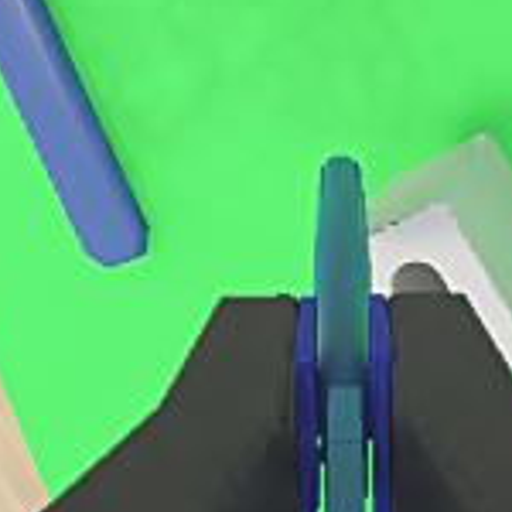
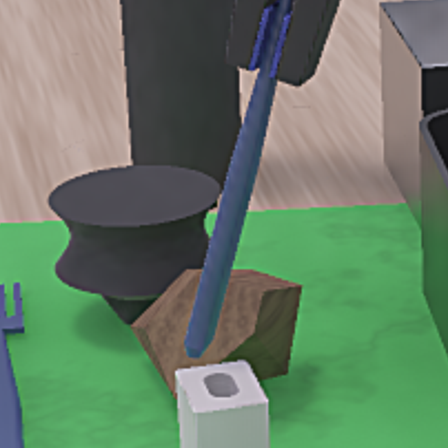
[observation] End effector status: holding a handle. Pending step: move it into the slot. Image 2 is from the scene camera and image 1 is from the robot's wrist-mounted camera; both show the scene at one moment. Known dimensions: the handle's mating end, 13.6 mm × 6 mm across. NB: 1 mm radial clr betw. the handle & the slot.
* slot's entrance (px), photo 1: (430, 310)
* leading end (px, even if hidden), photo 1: (341, 197)
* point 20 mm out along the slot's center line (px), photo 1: (398, 366)
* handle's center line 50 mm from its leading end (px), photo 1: (342, 289)
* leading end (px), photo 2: (195, 353)
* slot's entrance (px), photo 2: (220, 385)
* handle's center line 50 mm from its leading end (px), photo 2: (238, 187)
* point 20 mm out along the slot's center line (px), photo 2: (216, 317)
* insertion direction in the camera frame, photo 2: [0.01, 0.91, 0.41]
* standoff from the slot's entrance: 1 mm
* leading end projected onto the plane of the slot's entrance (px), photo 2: (195, 356)
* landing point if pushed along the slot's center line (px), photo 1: (342, 195)
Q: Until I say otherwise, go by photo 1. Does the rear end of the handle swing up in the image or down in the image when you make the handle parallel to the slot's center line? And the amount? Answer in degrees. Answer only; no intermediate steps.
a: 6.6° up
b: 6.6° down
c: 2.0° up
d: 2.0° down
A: b
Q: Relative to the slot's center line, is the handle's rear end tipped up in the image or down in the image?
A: up
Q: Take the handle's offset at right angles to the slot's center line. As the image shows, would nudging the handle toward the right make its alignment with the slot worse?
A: No
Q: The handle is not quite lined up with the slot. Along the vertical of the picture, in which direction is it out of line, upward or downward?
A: Upward
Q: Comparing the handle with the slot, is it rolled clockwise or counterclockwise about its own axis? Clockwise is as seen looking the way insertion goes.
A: clockwise
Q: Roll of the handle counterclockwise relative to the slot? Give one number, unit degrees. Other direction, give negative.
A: -29.6
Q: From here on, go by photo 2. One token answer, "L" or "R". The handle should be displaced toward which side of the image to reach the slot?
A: R
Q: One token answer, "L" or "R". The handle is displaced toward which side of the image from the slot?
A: L
